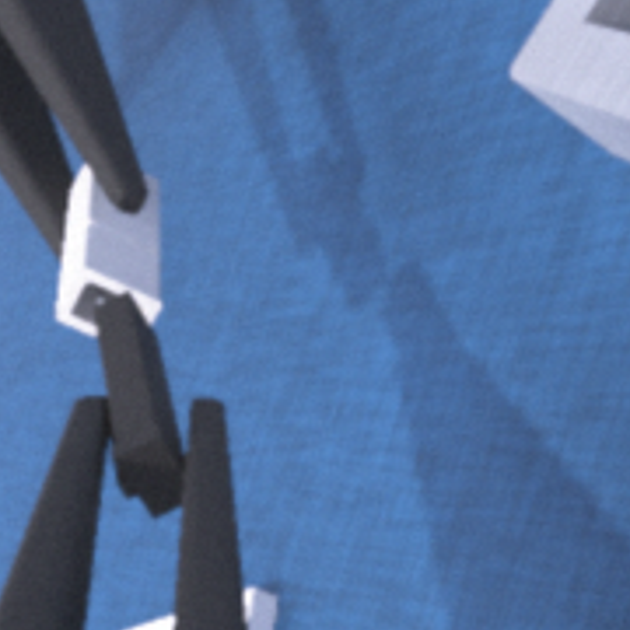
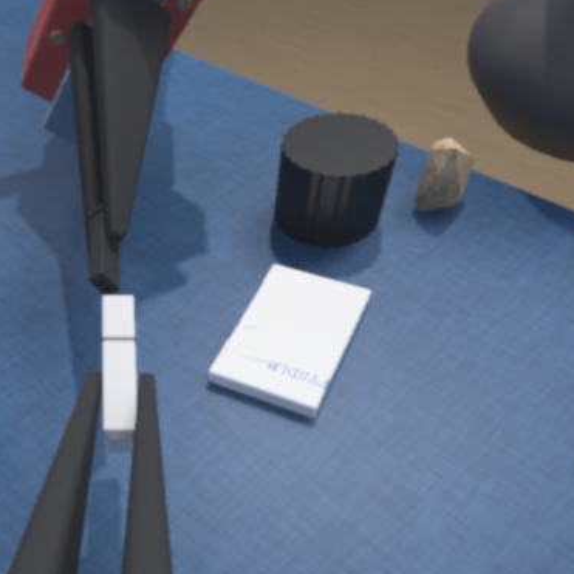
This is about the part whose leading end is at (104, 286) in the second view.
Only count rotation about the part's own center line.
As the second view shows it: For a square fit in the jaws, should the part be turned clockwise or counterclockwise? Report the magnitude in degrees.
Counterclockwise, 25°

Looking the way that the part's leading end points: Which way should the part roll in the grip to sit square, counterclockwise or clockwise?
Clockwise

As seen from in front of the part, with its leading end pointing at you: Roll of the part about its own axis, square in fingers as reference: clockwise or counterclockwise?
Clockwise

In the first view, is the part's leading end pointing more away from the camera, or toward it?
Away
